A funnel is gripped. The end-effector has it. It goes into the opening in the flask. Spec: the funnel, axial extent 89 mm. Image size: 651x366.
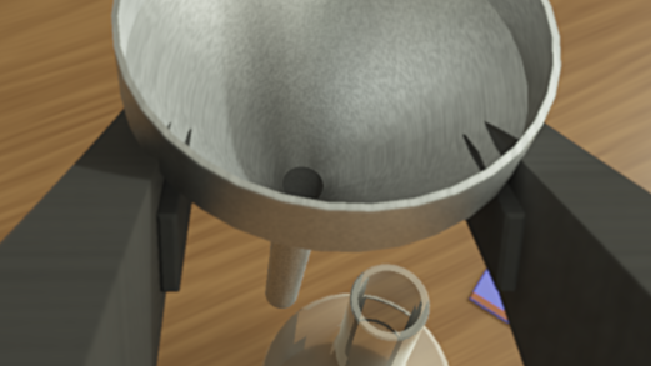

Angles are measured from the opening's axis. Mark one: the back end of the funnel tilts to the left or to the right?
right
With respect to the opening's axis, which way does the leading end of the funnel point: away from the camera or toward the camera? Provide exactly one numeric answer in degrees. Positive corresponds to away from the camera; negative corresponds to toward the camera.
-1.1
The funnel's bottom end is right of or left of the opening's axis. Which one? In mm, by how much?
left, 22.3 mm
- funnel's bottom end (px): (281, 293)
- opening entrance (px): (389, 300)
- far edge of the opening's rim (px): (395, 271)
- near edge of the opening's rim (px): (383, 331)
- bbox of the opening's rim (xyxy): [357, 270, 421, 332]
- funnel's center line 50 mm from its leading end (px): (305, 171)
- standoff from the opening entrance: 1.2 mm
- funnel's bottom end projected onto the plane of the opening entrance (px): (280, 295)
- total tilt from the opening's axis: 2.4 degrees
